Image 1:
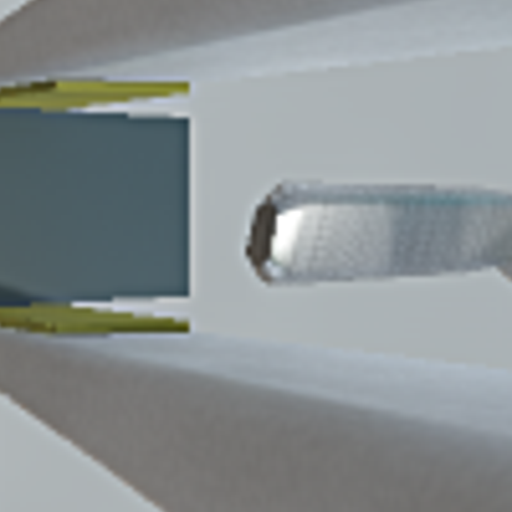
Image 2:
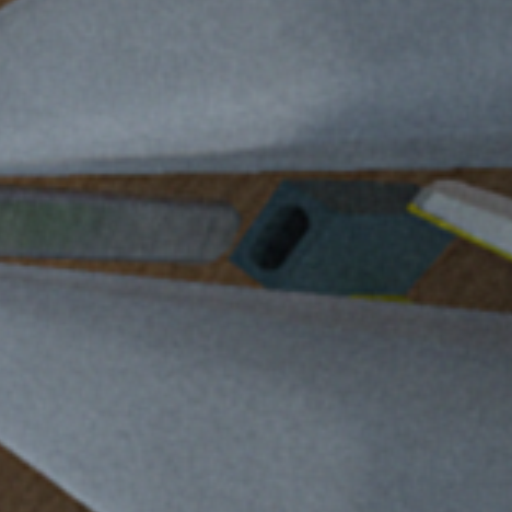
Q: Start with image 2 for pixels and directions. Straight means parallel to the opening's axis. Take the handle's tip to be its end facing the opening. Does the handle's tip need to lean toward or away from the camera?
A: It needs to lean away from the camera.

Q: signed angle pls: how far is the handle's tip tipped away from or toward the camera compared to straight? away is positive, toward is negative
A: -2°

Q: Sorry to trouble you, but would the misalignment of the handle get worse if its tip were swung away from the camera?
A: No

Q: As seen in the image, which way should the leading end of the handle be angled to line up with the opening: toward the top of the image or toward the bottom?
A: top

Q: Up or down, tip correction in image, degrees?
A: Up 2°

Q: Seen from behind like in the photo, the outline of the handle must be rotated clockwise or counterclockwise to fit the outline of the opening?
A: clockwise

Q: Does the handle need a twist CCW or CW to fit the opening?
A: It needs a 14° twist CW.

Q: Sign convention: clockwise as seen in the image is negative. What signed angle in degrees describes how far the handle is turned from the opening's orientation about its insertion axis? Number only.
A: 14

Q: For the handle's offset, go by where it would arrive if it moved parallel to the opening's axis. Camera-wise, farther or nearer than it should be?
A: Nearer

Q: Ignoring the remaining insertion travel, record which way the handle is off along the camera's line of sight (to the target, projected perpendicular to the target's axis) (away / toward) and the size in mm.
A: Toward, 4 mm

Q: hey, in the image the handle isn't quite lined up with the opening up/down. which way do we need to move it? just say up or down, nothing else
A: down

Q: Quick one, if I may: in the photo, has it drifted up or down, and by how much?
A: Up, 1 mm

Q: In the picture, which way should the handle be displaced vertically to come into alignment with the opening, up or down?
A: Down
